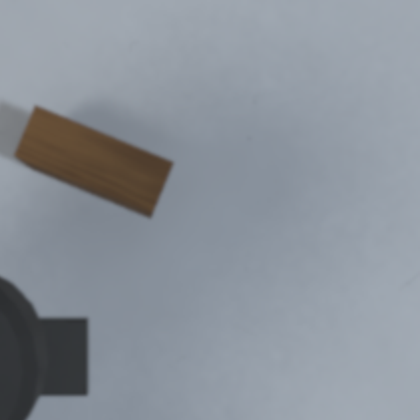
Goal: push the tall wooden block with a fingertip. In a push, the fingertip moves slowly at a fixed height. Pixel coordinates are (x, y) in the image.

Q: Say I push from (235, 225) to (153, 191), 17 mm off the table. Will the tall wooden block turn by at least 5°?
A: No

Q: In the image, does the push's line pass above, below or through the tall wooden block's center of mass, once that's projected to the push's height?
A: Through it

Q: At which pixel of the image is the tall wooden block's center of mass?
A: (97, 165)

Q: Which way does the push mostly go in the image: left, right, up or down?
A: left
